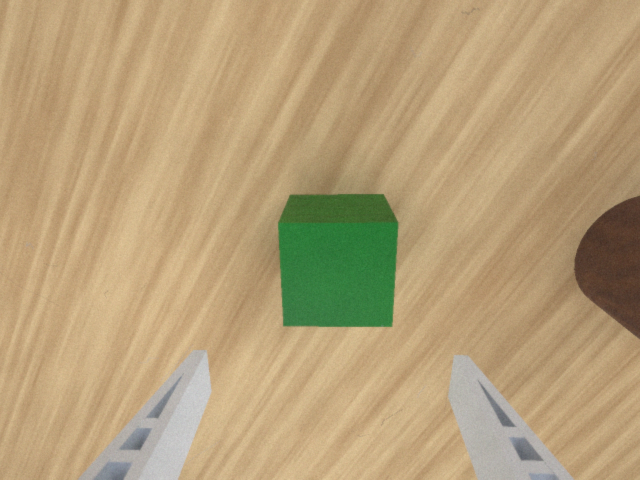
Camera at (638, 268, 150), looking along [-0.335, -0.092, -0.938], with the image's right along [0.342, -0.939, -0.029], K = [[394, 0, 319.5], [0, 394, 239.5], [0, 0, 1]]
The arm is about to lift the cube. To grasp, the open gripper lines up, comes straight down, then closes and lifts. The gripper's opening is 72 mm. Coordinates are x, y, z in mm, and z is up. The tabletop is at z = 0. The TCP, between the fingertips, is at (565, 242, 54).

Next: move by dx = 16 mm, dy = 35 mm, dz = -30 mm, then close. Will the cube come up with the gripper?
No
